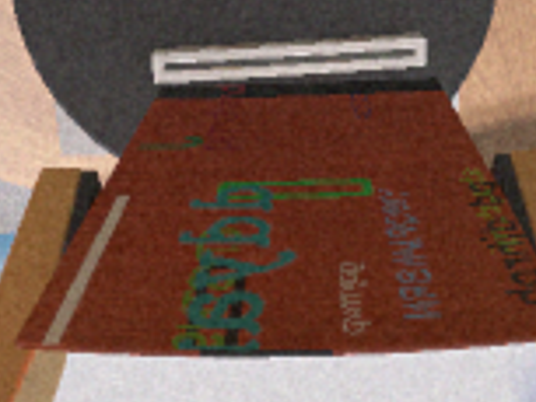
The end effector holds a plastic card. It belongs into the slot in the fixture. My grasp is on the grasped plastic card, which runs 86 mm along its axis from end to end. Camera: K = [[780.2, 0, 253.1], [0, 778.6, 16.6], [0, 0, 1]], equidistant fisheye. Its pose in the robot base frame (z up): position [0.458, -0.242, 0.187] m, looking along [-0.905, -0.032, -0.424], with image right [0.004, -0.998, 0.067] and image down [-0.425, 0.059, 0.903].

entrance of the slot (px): (290, 60)
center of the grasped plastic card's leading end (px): (298, 84)
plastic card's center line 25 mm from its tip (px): (298, 129)
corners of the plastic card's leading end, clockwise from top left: (168, 86), (429, 77), (429, 81), (168, 90)
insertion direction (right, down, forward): [-0.04, -0.20, 0.98]
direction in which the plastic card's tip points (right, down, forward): [0.06, -0.21, 0.98]
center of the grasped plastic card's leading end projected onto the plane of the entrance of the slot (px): (290, 61)
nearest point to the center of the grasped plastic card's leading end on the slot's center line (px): (298, 83)
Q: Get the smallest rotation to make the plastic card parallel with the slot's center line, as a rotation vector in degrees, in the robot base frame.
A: [4, 0, -5]
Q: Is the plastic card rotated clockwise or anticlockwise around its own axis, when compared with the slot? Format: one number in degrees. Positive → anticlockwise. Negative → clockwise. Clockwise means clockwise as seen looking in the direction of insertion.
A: 0.0
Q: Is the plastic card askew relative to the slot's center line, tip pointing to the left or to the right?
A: right
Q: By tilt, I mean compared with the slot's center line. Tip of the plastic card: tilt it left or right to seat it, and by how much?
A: Left by 5.7°
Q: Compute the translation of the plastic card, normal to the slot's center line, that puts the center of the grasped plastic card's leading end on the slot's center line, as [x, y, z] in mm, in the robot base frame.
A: [0.1, 0.0, -0.2]
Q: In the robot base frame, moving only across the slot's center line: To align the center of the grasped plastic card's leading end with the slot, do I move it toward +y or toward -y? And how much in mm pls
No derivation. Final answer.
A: 0.0 mm
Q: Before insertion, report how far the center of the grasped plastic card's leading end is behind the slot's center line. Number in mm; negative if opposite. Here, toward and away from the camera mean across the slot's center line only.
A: +0.2
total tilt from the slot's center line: 6.0°
